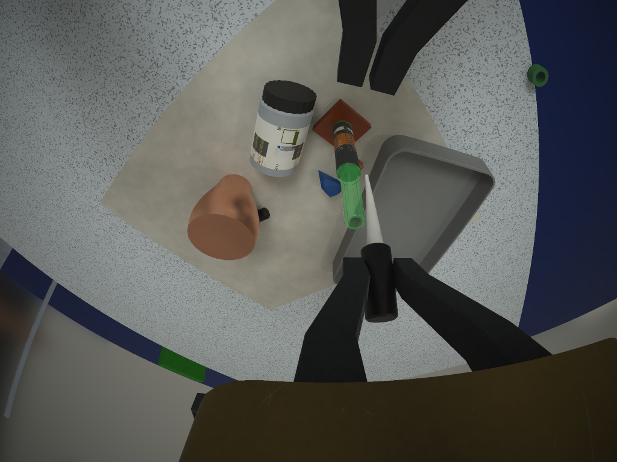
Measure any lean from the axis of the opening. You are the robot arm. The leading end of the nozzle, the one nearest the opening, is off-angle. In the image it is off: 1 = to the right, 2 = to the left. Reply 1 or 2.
1
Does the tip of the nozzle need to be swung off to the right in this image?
No.
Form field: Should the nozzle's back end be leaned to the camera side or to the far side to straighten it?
The back end should be leaned 13.3° to the camera side.
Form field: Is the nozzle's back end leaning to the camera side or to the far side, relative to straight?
The back end leans 13.3° to the far side.
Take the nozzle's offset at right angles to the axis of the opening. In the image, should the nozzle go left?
Yes
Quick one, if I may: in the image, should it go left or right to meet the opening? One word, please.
left
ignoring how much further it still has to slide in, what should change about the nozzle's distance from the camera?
make it farther
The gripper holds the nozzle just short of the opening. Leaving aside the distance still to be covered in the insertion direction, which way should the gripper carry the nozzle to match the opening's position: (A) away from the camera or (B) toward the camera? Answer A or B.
A
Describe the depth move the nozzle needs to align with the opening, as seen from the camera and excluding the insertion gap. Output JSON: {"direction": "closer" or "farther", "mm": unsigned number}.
{"direction": "farther", "mm": 40.4}
